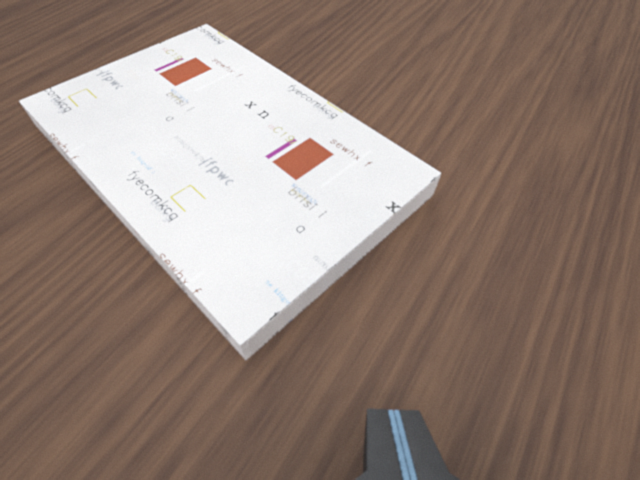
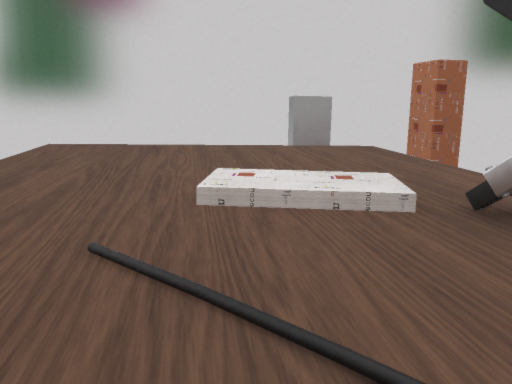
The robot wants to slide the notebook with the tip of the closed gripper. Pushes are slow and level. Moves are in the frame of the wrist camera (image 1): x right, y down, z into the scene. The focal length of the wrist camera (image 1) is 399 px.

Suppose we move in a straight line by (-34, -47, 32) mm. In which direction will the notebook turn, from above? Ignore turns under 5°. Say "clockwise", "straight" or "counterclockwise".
straight

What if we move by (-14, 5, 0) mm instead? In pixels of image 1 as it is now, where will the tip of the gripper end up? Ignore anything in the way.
(333, 452)
